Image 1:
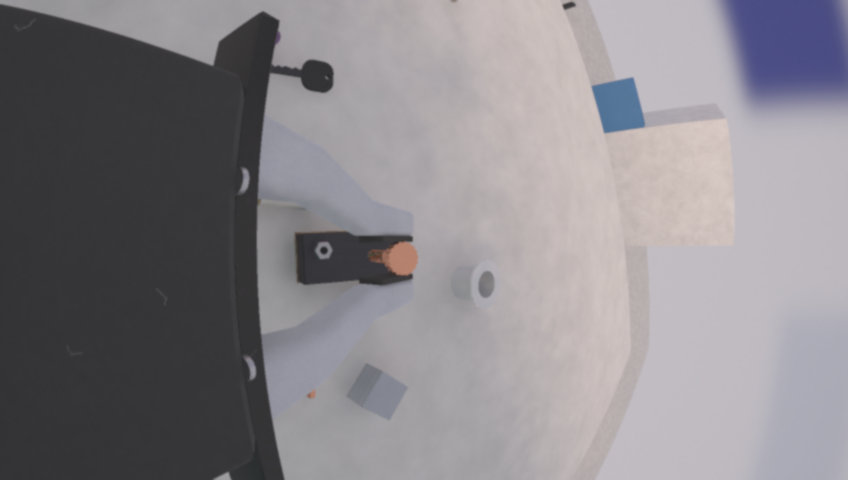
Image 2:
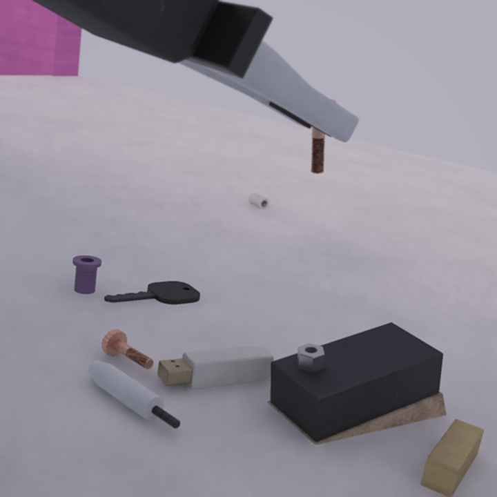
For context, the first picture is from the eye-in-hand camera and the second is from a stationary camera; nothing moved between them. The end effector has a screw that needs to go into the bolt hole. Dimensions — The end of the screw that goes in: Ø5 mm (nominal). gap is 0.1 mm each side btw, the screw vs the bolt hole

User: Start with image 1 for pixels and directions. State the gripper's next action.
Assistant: It's lined up and straight, so guide it straight in.
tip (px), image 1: (373, 255)
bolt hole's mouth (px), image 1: (324, 250)
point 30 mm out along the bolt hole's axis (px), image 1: (339, 252)
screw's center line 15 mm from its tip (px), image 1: (389, 257)
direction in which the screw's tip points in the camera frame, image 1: [-0.53, 0.00, 0.85]
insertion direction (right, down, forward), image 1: [-0.54, 0.00, 0.84]
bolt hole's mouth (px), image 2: (311, 349)
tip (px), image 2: (317, 171)
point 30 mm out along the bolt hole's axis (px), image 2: (313, 283)
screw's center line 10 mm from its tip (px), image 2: (318, 145)
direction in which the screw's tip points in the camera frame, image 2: [0.01, 0.92, 0.39]
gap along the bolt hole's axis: 75.6 mm
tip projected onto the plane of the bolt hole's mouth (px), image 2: (311, 350)
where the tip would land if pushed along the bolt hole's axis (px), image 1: (324, 250)
